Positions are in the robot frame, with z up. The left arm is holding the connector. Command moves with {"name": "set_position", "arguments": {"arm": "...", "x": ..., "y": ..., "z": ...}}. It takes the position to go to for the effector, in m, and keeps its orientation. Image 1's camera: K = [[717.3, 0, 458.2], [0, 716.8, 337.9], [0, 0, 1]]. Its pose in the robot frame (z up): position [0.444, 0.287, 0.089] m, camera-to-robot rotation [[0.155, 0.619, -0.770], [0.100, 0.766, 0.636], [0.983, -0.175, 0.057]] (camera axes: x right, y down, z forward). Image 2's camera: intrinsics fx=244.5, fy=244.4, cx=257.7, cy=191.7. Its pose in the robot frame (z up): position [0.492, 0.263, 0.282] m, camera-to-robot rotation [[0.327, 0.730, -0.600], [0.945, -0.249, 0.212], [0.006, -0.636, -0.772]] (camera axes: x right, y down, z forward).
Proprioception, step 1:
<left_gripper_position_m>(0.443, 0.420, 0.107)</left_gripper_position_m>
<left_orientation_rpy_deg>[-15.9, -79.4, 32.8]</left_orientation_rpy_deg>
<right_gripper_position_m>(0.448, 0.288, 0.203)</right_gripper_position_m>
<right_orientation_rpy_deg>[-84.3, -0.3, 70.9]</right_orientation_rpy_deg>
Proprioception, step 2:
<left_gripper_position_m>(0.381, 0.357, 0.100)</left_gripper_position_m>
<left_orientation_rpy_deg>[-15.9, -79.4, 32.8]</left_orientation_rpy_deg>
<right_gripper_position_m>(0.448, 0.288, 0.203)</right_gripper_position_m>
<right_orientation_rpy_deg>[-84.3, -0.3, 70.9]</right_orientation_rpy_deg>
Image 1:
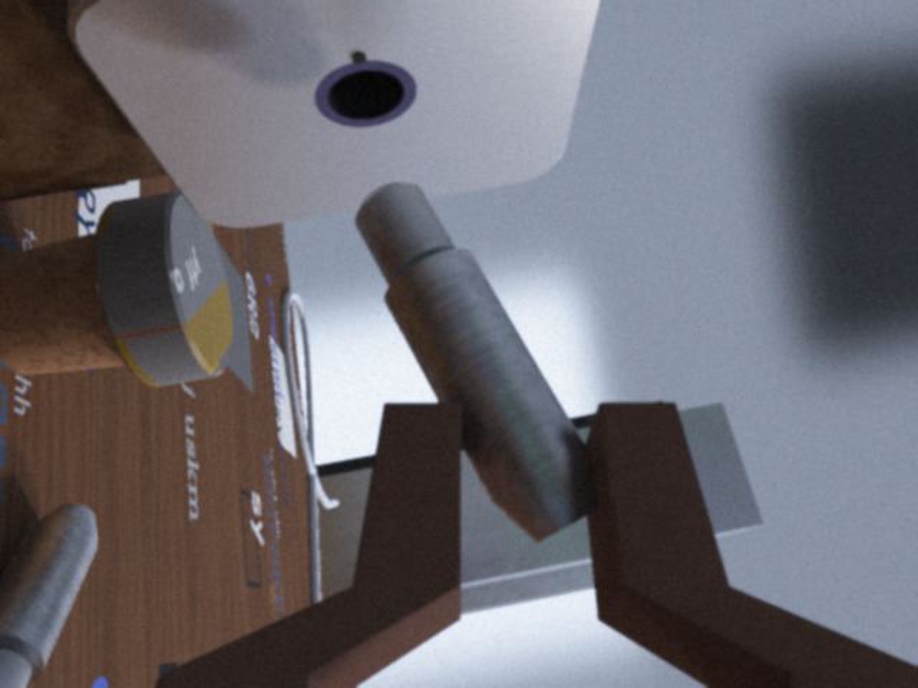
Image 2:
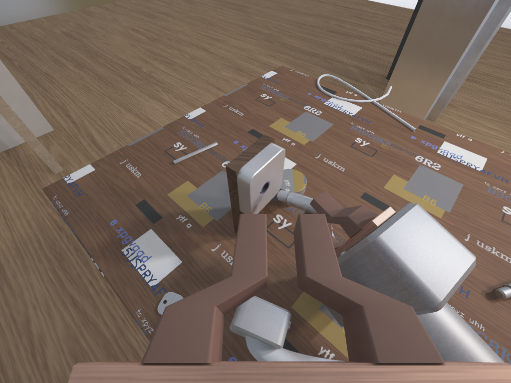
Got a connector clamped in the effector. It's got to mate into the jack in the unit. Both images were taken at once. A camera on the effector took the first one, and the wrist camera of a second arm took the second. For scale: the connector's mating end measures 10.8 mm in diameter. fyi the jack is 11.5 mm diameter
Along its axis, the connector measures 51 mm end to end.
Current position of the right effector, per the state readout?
(0.448, 0.288, 0.203)

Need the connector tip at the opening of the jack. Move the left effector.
{"name": "set_position", "arguments": {"arm": "left", "x": 0.368, "y": 0.347, "z": 0.100}}

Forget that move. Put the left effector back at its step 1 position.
{"name": "set_position", "arguments": {"arm": "left", "x": 0.443, "y": 0.420, "z": 0.107}}
